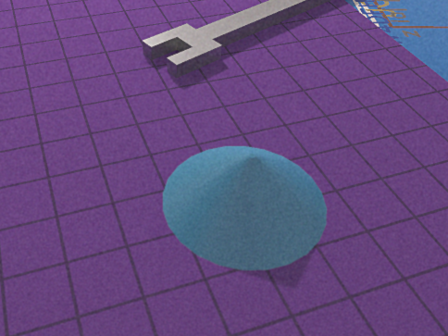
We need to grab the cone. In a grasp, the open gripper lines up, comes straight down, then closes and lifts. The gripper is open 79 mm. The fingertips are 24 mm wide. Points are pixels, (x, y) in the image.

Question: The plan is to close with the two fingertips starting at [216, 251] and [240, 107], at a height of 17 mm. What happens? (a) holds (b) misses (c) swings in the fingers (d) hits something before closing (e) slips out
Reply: e
